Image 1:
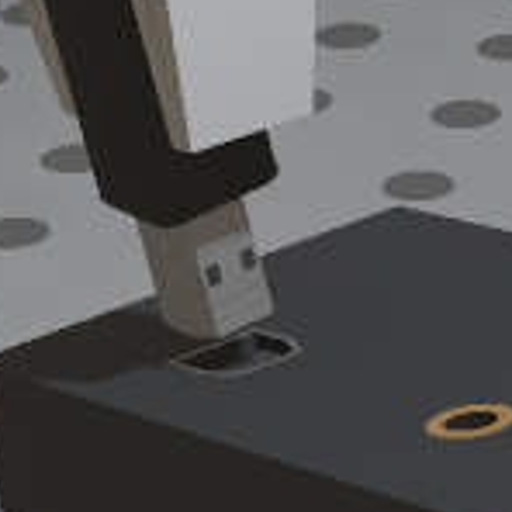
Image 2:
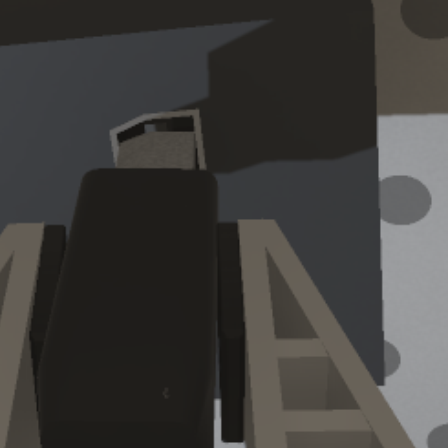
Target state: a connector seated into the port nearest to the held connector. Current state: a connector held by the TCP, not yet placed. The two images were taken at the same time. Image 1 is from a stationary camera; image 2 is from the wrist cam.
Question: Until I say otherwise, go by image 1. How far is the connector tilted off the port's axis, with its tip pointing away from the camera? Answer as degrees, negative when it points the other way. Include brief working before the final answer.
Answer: If it were straight, the connector would be seen about 73° from end-on
It's seen about 67° from end-on
Its tail end leans 73 - 67 = 6° toward the camera, so its tip points away from the camera
Final answer: 6

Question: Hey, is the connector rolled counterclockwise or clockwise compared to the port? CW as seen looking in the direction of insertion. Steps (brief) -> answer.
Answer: Across its tip, its midline runs from [187, 336] to [264, 299]
Matched to the port, that would run from [189, 337] to [262, 298]
So it's rolled about 5° clockwise
Final answer: Clockwise

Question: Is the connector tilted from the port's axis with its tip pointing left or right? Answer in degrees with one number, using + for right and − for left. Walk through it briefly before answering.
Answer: Tip at [226, 317]
10 mm back along its center line: [196, 212]
If it were straight, that would be at [206, 206]
The difference has a component of 10.7 px left
At about 11.83 px/mm, that's 10.7 / 11.83 = 0.9 mm
Its tail end leans asin(0.9 / 10) = 5° that way, so its tip points right
Final answer: 5
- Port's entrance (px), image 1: [240, 354]
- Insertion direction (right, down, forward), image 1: [0.16, 0.93, 0.34]
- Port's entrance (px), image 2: [158, 154]
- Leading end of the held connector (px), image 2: [158, 167]
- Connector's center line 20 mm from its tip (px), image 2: [145, 270]
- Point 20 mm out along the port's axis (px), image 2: [156, 275]
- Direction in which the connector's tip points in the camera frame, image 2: [0.03, -0.48, 0.88]
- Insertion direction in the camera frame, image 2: [-0.01, -0.58, 0.81]
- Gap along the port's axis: 3.6 mm
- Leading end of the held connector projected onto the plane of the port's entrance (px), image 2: [158, 148]
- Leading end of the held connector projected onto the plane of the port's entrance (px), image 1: [232, 357]
